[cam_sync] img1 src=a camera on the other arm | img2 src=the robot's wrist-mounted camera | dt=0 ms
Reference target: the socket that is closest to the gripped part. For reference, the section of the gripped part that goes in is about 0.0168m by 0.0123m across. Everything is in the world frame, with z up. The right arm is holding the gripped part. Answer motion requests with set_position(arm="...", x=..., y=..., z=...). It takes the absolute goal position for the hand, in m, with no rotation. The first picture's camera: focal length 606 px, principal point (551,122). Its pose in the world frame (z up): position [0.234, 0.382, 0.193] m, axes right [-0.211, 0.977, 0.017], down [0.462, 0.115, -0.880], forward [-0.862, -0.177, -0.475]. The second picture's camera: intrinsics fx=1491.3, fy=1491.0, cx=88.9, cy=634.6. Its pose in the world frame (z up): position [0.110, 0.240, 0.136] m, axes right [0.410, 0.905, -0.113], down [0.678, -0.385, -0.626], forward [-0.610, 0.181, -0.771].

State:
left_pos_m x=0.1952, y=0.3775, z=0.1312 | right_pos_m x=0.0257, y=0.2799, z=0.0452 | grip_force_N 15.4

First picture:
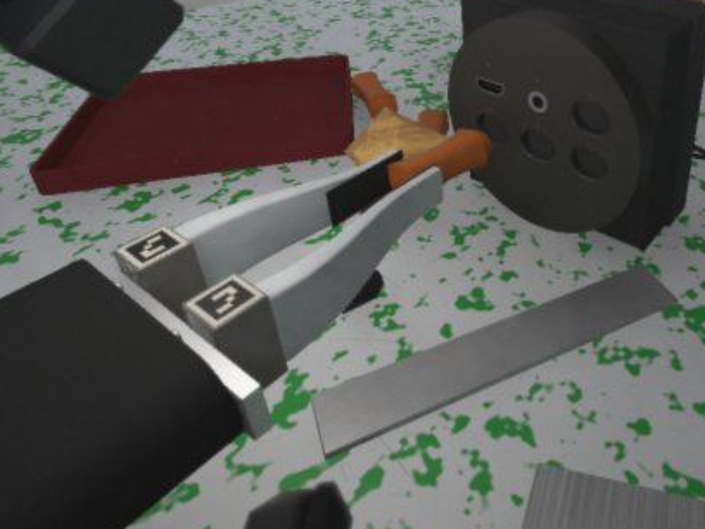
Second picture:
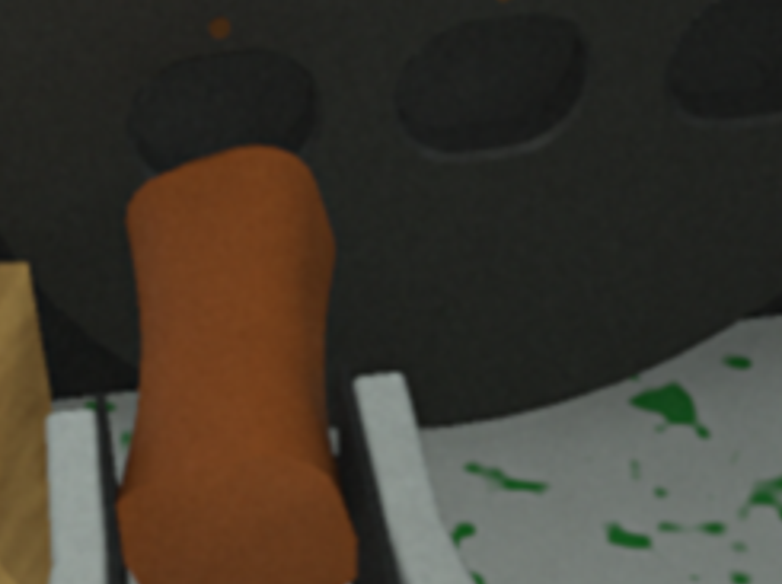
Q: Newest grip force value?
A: 15.4 N
